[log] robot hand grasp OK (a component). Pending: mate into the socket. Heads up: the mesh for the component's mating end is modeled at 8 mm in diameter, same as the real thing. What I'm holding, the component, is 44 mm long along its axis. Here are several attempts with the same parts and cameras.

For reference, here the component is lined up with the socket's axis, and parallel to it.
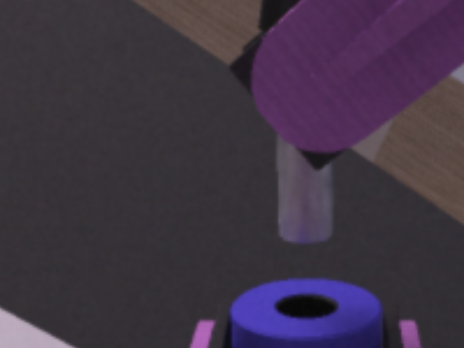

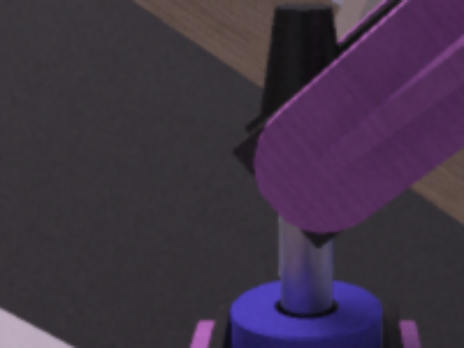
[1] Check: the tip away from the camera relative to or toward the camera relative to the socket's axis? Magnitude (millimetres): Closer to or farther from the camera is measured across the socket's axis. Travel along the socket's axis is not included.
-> away, 0.1 mm
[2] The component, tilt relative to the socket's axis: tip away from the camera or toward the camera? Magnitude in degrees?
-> toward, 0.3°
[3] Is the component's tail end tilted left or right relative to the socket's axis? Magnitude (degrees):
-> 0.0°
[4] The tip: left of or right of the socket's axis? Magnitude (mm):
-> 0.0 mm
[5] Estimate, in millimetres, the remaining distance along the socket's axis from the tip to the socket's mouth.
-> 0.2 mm

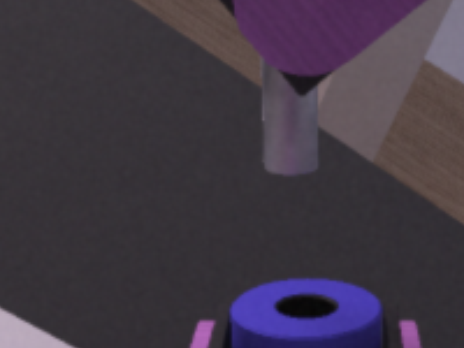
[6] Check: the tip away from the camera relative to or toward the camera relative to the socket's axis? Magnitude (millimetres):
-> away, 1.2 mm
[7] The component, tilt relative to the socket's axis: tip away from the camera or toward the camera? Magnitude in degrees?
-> 0.0°
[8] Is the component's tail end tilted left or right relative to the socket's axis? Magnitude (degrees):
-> 0.0°
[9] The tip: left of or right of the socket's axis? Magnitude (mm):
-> left, 2.0 mm
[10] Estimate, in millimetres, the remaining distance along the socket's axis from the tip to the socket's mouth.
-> 21.6 mm

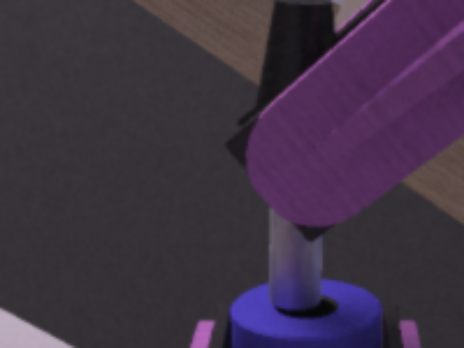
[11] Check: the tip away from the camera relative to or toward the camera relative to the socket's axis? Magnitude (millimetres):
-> toward, 0.1 mm
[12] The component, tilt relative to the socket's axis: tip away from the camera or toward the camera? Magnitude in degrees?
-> 0.0°
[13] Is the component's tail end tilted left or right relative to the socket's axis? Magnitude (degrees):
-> right, 2.4°
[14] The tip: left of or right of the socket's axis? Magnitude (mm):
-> left, 1.8 mm
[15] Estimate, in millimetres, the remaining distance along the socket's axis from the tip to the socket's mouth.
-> 1.0 mm

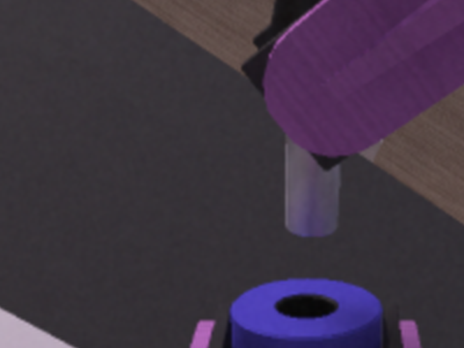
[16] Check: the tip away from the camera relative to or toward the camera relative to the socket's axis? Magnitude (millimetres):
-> away, 2.3 mm
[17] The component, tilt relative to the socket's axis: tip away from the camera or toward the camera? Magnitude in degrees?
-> away, 5.8°
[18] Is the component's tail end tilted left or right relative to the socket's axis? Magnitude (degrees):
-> right, 1.8°
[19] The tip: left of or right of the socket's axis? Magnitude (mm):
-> right, 0.8 mm
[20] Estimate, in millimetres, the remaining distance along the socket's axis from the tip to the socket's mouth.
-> 12.2 mm

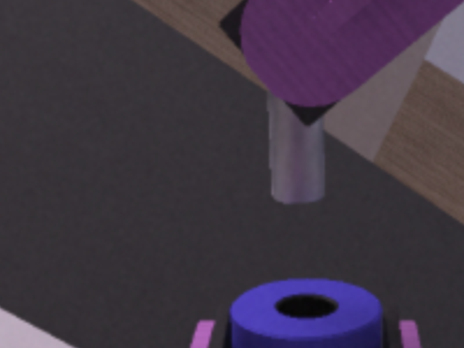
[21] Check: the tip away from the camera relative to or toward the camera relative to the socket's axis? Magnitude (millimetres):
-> away, 3.3 mm
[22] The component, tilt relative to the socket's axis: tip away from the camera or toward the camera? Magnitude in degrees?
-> toward, 2.1°
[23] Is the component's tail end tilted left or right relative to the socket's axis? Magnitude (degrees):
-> left, 1.0°
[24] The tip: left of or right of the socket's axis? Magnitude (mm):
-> left, 1.0 mm
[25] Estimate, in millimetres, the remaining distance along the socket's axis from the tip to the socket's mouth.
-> 16.6 mm

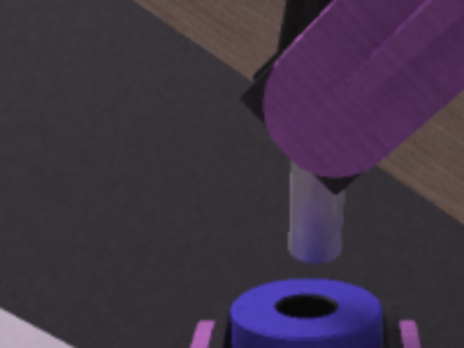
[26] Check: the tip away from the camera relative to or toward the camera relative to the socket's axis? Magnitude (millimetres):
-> away, 1.4 mm
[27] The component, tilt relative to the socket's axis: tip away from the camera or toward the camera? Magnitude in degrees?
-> away, 7.4°
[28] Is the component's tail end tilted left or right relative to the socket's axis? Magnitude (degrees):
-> right, 2.1°
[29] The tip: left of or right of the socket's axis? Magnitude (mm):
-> right, 1.4 mm
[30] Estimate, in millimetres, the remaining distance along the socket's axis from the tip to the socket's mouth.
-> 8.4 mm
